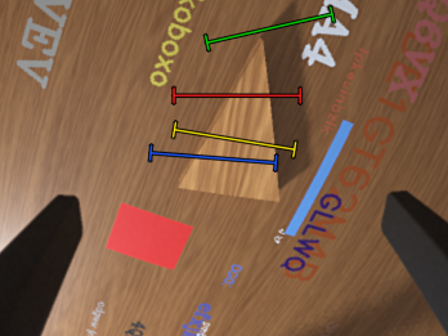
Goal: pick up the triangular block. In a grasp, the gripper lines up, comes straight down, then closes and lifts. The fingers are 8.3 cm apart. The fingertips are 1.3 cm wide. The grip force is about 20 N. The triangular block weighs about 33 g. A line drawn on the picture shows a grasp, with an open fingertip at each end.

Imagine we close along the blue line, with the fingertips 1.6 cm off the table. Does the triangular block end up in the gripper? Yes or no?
No
